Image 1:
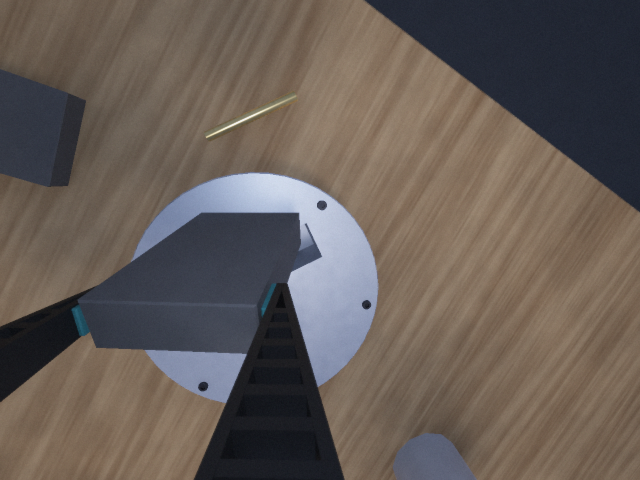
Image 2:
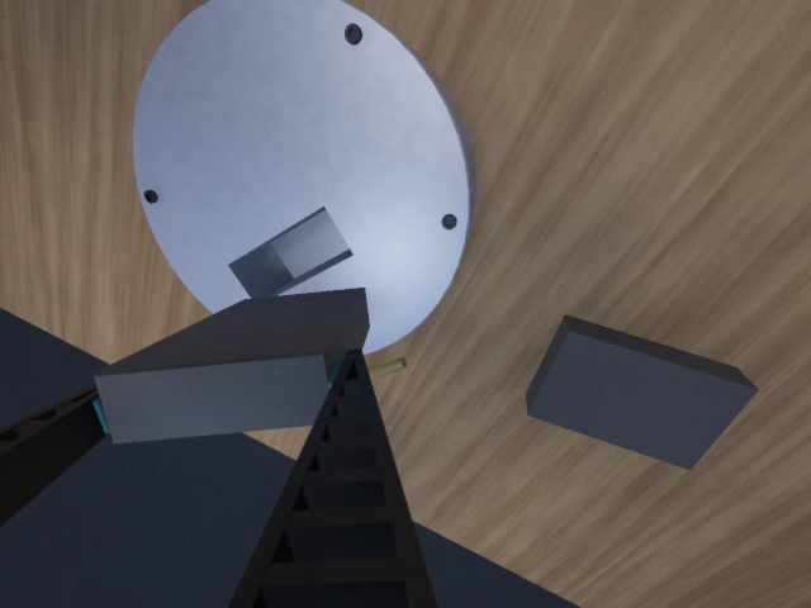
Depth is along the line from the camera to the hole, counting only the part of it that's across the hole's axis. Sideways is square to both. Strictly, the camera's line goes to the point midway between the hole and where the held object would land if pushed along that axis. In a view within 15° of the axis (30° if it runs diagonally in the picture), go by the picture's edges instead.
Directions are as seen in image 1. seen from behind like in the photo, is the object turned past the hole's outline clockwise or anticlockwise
clockwise

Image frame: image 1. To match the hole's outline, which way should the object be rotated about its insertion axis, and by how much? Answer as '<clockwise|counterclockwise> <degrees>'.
counterclockwise 23

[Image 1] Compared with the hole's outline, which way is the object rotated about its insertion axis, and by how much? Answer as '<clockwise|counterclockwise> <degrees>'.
clockwise 23

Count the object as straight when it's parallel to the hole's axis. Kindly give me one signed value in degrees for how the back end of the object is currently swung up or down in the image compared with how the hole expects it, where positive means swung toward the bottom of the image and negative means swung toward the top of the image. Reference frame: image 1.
+11°

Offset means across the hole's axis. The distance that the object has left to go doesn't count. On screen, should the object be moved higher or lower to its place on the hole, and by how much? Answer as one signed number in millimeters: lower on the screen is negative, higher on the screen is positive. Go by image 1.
-22.0 mm

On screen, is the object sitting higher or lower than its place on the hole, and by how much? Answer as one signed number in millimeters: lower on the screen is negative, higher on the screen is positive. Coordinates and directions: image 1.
+22.0 mm

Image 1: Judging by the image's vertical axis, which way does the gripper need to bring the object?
Down

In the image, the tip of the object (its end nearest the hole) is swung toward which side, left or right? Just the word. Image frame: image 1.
right

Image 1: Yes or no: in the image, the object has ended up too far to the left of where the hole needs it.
Yes

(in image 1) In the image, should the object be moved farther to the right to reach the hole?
Yes
